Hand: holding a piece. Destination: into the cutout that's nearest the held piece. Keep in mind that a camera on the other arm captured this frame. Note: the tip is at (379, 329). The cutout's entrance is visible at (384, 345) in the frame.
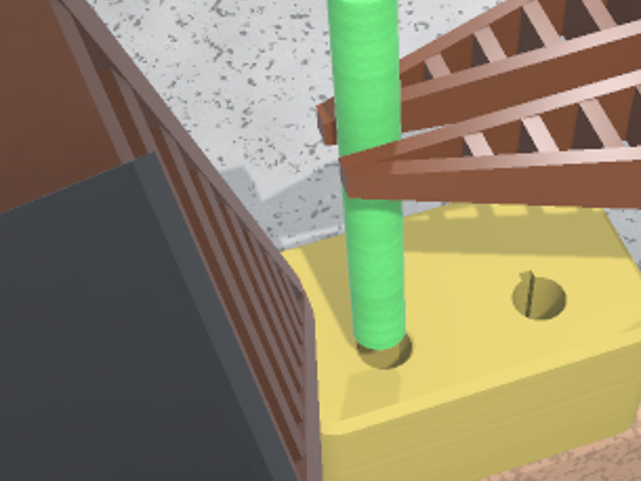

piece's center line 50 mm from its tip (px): (366, 90)
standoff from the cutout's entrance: 6.3 mm
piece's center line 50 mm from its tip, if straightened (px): (372, 103)
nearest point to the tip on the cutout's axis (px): (384, 323)
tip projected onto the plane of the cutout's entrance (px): (379, 351)

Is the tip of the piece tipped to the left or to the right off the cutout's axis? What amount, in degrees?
right, 1°

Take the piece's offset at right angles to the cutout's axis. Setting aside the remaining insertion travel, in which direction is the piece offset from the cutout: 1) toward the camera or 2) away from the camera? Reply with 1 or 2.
1

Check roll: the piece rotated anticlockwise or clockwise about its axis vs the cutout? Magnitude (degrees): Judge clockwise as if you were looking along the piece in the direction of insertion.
clockwise, 2°

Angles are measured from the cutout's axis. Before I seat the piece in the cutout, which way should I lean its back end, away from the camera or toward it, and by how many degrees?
Toward the camera, by 3 degrees.
